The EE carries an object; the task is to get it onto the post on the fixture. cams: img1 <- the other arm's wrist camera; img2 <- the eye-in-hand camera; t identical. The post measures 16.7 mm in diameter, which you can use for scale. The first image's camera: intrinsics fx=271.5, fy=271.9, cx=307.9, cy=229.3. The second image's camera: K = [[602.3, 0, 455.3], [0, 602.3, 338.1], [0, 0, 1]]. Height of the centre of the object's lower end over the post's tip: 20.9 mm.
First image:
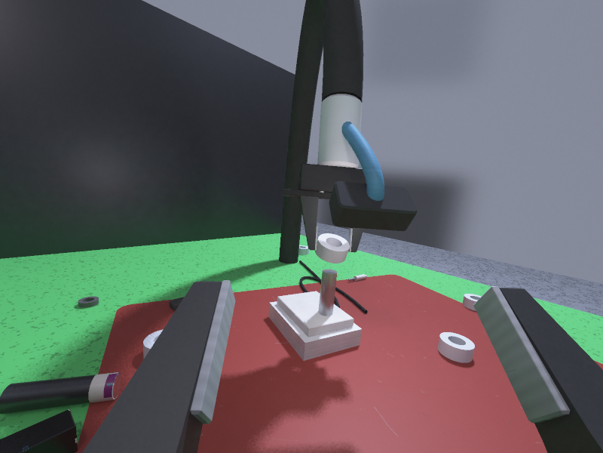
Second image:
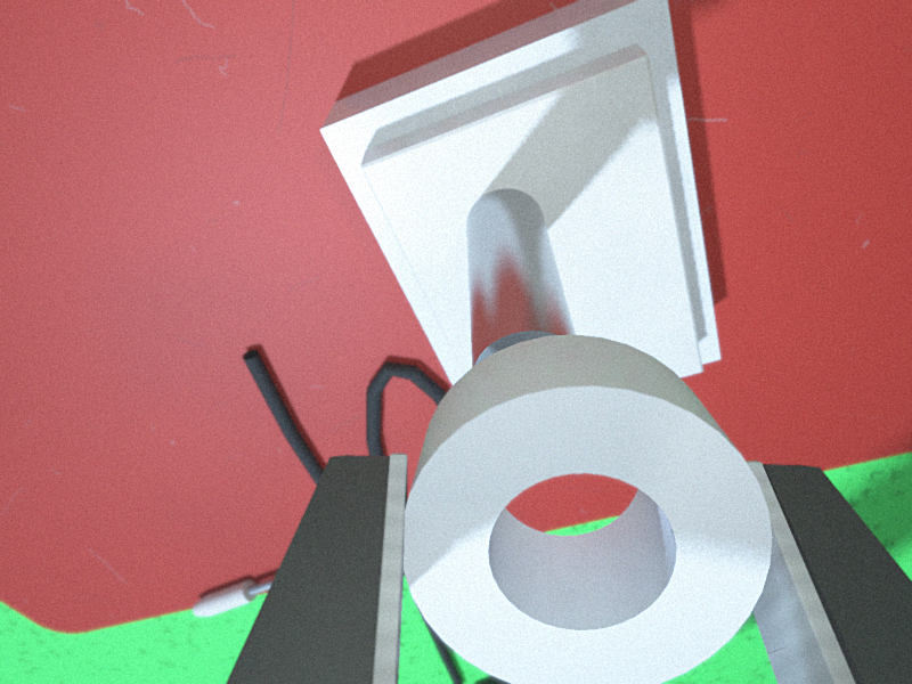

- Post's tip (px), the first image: (329,271)
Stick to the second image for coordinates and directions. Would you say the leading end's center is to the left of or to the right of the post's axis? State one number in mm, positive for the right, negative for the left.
2.7
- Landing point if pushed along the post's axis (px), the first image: (328,272)
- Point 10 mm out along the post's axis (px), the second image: (535,423)
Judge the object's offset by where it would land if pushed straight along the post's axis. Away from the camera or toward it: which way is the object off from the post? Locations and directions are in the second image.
toward
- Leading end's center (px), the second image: (565,472)
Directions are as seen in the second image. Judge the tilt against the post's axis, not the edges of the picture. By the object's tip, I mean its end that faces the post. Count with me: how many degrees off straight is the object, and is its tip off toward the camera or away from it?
20.4 degrees, away from the camera.
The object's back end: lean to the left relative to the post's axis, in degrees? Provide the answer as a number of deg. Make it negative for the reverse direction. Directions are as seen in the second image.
0.8
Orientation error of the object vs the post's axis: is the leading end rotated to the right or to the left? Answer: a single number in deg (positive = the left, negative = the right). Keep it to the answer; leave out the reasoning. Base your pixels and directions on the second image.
-0.8
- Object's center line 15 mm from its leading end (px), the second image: (580,552)
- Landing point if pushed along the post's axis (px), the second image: (544,360)
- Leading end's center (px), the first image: (330,253)
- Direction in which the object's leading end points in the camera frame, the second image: [0.08, -0.30, 0.95]
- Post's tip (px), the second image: (528,375)
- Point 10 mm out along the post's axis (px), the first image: (330,262)
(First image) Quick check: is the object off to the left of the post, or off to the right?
It's off to the left.
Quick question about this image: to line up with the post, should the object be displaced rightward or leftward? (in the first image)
It should be displaced rightward.
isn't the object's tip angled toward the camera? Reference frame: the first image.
no
